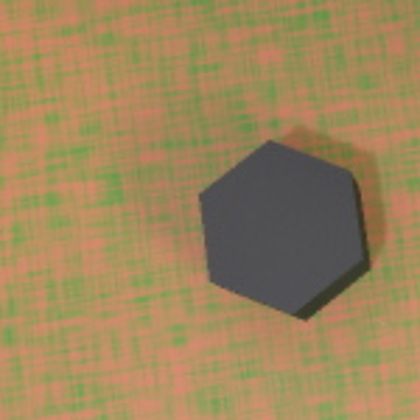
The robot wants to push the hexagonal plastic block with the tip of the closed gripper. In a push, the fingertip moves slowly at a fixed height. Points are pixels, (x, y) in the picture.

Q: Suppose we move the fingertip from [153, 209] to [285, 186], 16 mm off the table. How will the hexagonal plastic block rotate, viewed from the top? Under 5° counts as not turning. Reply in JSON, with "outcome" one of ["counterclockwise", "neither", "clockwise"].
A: {"outcome": "clockwise"}

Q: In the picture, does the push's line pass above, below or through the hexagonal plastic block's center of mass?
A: Above it

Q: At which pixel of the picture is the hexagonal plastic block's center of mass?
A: [288, 232]

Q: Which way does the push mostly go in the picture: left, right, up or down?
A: right
